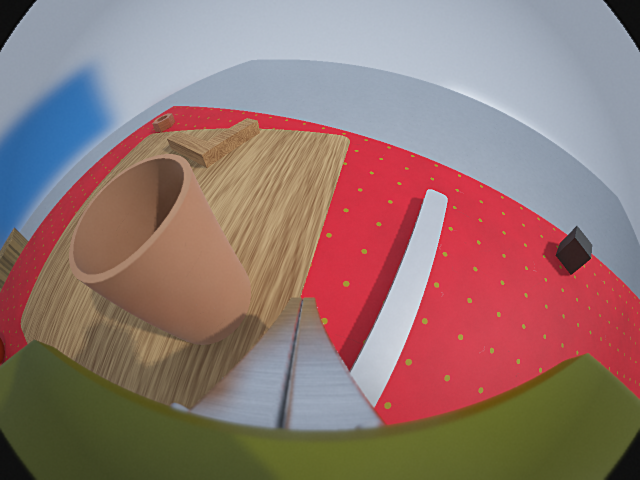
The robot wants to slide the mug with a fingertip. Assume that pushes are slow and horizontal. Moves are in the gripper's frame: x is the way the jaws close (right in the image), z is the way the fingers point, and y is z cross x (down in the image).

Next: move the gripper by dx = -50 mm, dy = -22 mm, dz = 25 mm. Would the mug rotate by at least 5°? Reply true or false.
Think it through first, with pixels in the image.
The push goes from (303, 307) to (224, 252).
In the image, it goes mostly left.
The center of mass is at (169, 264). Projected to the push's height, it's at (174, 269).
The push's line passes above the center of mass.
Pushing left, above the center of mass, turns it counterclockwise.
Answer: true
